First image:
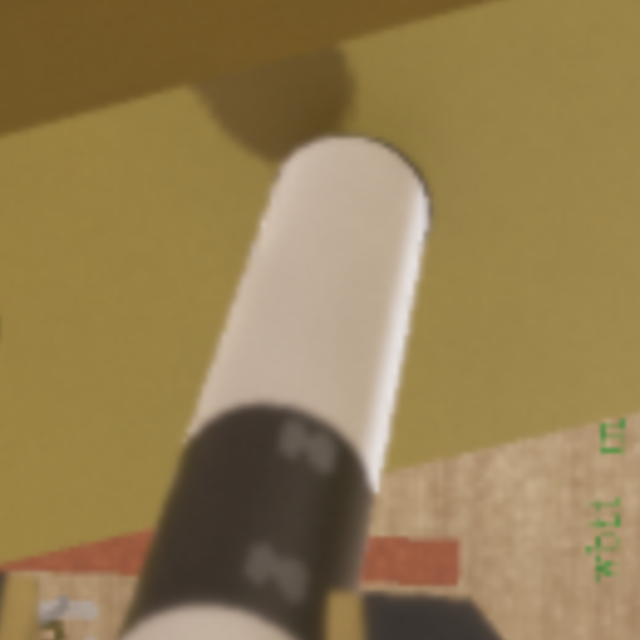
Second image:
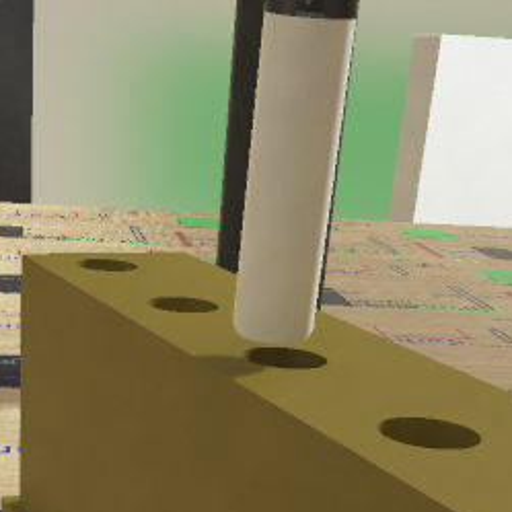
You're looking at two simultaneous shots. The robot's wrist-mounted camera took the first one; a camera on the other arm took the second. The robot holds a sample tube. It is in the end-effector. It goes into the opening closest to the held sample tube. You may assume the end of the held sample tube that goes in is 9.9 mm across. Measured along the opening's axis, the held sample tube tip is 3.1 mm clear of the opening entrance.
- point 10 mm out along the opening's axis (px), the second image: [293, 275]
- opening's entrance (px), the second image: [284, 357]
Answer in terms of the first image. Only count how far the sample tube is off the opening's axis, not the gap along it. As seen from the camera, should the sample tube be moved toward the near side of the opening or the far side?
far
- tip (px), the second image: [271, 332]
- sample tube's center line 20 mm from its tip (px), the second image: [292, 161]
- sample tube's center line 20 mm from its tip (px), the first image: [311, 349]
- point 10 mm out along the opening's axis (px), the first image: [346, 278]
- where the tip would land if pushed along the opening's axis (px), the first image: [351, 182]
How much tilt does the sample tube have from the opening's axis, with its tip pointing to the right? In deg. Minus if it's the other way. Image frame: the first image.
5
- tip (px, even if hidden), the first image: [350, 202]
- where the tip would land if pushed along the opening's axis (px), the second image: [269, 357]
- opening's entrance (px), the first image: [350, 210]
